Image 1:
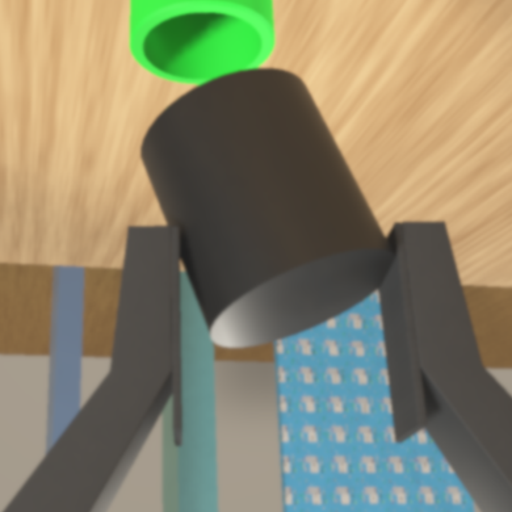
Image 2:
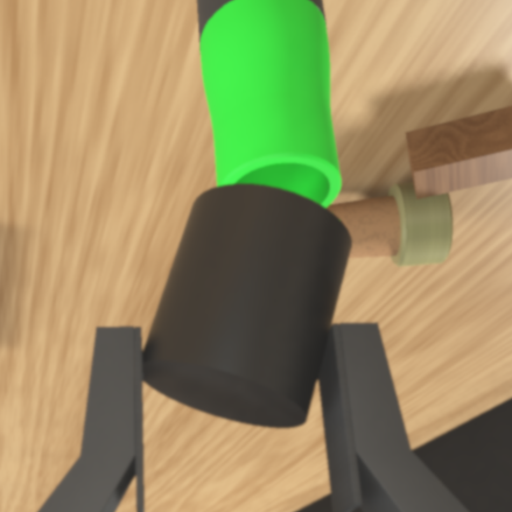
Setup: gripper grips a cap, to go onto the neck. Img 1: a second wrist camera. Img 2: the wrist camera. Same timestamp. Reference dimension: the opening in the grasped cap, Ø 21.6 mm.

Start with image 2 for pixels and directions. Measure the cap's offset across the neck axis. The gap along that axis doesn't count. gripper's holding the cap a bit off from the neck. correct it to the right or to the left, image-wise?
to the right

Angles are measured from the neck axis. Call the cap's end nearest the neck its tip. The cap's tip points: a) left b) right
b

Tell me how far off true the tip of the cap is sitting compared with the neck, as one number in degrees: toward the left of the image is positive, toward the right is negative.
-20°

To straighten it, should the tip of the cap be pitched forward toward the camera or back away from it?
The tip should be pitched back away from the camera.

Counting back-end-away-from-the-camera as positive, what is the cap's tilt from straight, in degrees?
2 degrees

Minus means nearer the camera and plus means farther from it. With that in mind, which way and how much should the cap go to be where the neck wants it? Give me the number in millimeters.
+5.6 mm

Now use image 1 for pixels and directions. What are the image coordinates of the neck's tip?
[202, 47]

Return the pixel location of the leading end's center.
[224, 127]

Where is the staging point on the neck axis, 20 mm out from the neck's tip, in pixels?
[205, 173]

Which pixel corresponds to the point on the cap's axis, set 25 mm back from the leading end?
[291, 274]

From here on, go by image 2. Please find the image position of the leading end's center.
[270, 229]

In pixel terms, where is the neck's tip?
[278, 193]

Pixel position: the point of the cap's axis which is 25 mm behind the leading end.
[227, 371]

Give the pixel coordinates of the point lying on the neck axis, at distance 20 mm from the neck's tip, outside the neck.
[289, 296]

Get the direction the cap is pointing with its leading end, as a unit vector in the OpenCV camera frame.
[0.31, -0.90, 0.30]

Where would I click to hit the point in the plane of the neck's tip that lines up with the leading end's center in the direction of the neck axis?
[264, 176]

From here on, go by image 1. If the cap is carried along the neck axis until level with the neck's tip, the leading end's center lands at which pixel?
[222, 66]

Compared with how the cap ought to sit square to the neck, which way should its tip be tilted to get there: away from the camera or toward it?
Toward it

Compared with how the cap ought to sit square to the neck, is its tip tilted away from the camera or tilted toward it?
Away from the camera

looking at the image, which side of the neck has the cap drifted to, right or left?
right
